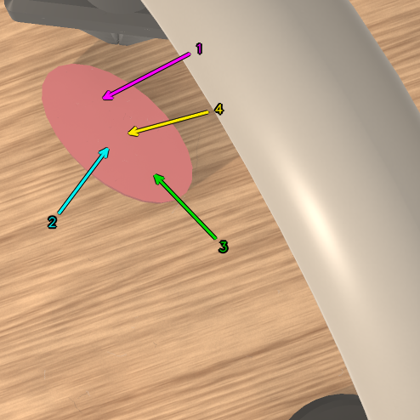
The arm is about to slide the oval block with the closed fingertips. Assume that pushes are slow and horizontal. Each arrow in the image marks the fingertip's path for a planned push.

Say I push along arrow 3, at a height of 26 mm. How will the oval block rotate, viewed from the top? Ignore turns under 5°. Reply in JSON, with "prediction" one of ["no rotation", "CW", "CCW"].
{"prediction": "no rotation"}
